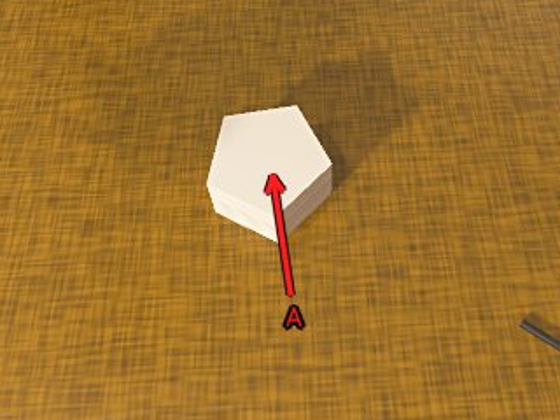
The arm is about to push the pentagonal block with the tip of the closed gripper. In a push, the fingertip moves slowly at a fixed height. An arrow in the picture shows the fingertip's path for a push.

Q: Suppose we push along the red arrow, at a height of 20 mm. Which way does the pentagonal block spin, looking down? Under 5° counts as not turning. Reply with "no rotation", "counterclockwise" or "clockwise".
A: no rotation
